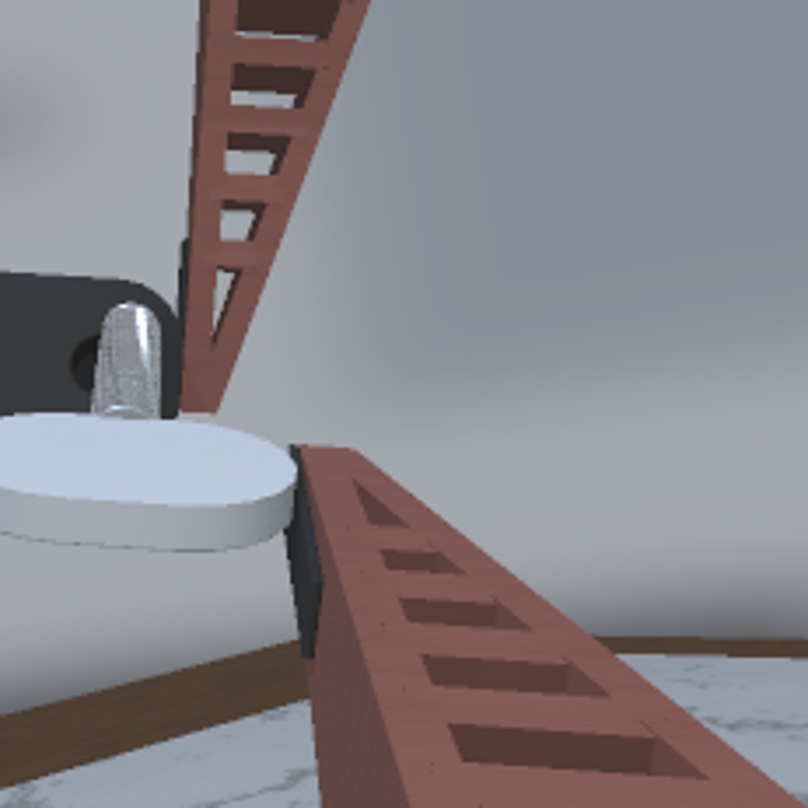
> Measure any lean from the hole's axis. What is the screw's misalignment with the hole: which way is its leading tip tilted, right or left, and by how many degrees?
Right, 2.8 degrees

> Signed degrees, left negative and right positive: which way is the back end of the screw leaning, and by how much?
-2.8°

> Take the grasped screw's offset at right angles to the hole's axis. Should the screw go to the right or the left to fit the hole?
It should go to the left.

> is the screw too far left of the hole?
no

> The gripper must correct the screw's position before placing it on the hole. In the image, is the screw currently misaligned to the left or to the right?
To the right

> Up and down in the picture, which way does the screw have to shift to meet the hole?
Down

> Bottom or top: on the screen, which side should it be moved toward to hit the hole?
bottom

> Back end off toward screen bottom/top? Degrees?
Toward screen bottom, 20.9°

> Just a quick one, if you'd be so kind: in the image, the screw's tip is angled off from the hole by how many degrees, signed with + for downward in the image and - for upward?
-20.9°
